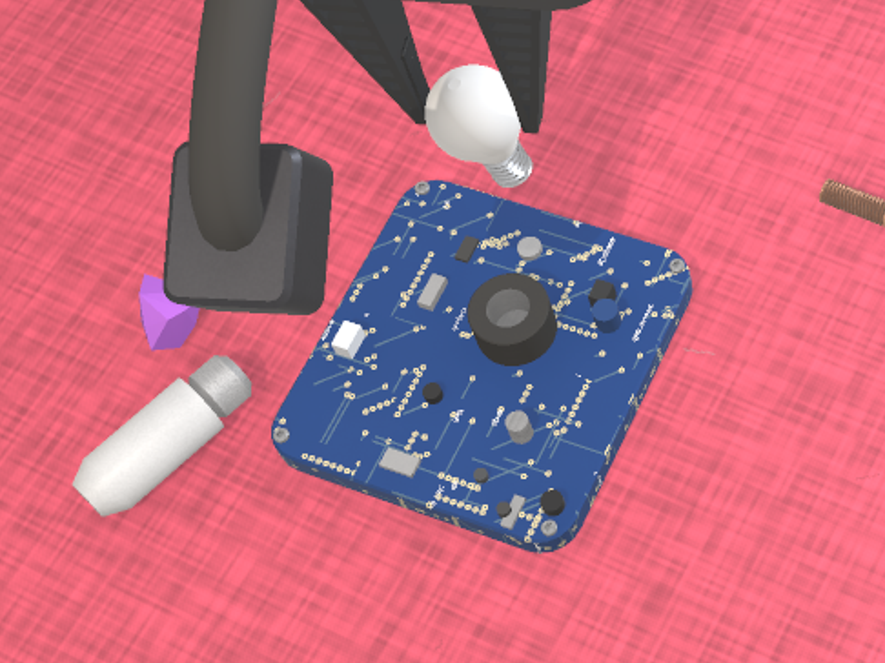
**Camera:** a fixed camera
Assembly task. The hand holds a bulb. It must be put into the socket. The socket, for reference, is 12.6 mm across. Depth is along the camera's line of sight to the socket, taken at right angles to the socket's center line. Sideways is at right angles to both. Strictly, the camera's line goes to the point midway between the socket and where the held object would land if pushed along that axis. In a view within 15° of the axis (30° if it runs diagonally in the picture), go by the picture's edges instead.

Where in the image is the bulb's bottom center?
(513, 171)
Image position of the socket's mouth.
(507, 308)
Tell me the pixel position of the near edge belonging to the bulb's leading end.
(518, 185)
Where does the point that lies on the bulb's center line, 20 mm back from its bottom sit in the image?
(484, 129)
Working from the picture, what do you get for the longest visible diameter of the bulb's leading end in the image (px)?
41 px
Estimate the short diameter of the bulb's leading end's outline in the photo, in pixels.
30 px
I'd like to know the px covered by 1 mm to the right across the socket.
3.5
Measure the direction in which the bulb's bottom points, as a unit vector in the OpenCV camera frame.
[0.28, 0.54, 0.80]
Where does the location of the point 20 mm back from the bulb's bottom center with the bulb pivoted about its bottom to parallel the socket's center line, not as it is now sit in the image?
(499, 130)
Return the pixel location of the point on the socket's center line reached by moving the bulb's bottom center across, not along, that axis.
(482, 243)
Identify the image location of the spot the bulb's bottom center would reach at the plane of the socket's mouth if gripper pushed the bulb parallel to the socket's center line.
(537, 238)
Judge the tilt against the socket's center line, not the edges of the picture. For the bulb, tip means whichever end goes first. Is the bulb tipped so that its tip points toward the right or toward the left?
Its tip points toward the right.
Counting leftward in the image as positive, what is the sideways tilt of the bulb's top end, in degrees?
10°
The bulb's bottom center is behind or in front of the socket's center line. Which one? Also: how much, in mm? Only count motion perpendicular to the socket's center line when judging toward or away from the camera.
behind, 19.1 mm
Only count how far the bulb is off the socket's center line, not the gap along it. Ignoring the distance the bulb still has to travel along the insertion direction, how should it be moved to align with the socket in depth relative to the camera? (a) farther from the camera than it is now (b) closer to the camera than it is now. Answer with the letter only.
b
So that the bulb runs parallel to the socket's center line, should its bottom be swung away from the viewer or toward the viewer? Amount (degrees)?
away, 7°
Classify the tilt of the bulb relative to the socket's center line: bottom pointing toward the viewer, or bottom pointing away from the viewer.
toward
